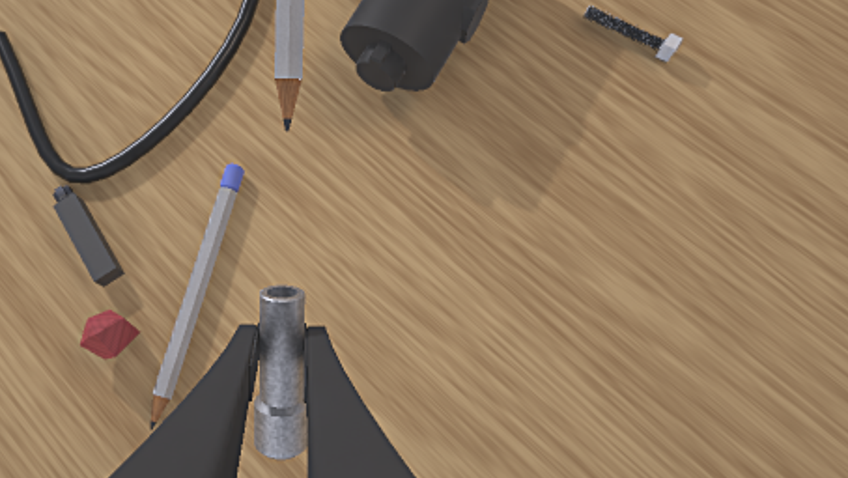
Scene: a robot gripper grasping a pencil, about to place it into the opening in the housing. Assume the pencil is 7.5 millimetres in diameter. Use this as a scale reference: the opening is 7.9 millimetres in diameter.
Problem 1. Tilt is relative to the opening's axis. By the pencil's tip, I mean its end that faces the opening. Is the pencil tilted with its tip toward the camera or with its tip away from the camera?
It's tilted 7° with its tip toward the camera.
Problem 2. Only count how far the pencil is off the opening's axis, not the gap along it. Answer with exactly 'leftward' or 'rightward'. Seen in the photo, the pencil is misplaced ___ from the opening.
rightward
